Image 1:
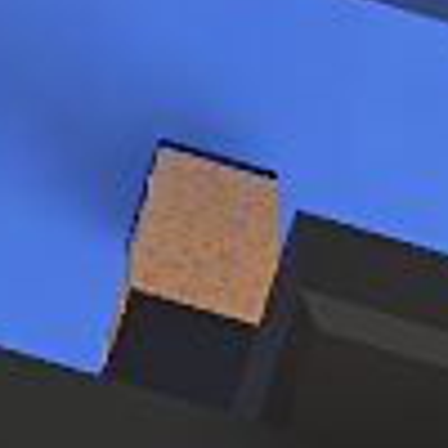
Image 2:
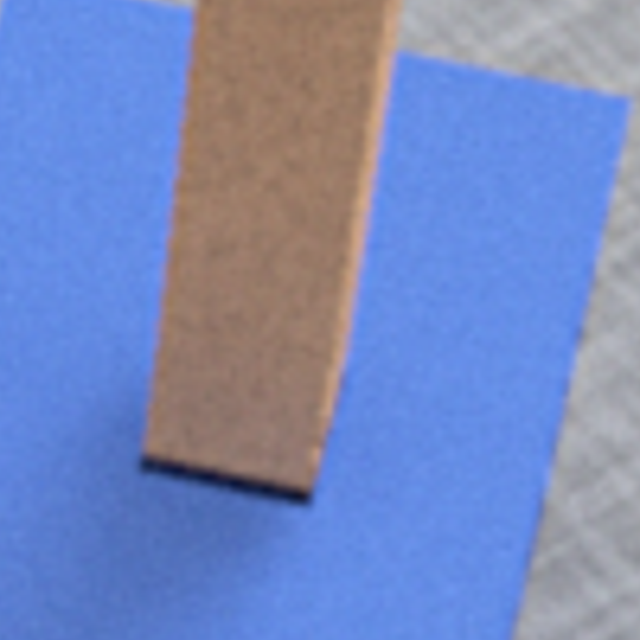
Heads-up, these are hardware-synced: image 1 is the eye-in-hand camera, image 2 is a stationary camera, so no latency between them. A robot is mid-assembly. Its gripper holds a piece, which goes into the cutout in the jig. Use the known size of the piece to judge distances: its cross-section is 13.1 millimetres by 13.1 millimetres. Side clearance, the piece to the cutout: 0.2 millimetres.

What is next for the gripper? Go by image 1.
It's lined up and straight, so guide it straight in.
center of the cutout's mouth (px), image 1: (201,212)
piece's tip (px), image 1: (200,219)
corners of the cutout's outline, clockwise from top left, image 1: (159,137), (278,172), (242,286), (124,251)
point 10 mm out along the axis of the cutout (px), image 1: (197,242)
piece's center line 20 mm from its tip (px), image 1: (192,283)
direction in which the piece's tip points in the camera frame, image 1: [0.02, -0.16, 0.99]
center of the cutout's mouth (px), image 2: (241,421)
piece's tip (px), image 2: (245,405)
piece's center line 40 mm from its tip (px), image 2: (292,63)
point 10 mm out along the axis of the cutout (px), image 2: (252,341)
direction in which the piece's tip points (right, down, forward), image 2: [0.00, 0.57, 0.82]
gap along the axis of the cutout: 2.0 mm
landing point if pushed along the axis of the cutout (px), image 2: (243,421)
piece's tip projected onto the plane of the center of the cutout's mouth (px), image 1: (201,213)
